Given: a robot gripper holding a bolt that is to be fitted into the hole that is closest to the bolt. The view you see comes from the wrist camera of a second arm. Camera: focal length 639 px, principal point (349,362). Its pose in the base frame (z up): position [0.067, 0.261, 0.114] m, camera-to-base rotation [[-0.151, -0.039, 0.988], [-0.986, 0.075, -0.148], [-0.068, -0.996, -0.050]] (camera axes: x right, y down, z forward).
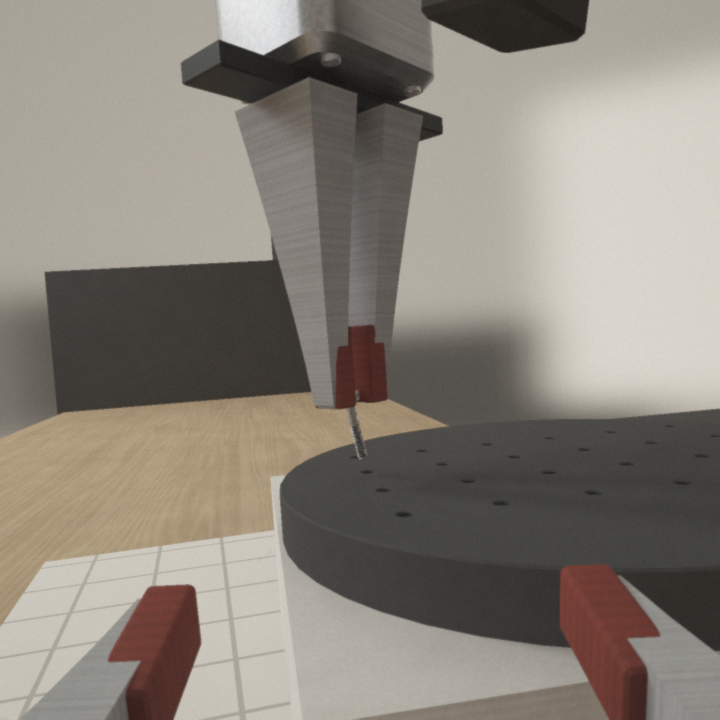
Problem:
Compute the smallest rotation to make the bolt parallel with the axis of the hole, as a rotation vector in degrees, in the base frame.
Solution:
[11, 6, 0]

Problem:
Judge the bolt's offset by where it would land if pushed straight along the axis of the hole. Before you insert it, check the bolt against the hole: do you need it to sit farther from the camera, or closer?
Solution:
Farther

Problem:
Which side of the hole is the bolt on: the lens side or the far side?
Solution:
the lens side

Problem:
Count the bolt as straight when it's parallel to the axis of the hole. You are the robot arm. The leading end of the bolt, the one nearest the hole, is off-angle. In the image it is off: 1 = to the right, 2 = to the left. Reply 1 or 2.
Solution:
1

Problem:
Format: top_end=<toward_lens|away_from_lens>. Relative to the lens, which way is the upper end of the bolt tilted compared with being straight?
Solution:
top_end=toward_lens
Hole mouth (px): (368,471)
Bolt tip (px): (363,457)
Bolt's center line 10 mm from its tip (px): (355,426)
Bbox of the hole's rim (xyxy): [361, 470, 374, 473]
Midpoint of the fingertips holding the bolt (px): (352,404)
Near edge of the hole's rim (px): (368,473)
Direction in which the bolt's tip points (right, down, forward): [0.24, 0.95, 0.18]
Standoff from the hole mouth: 5.3 mm
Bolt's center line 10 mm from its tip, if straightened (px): (360,424)
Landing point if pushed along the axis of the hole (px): (364,474)
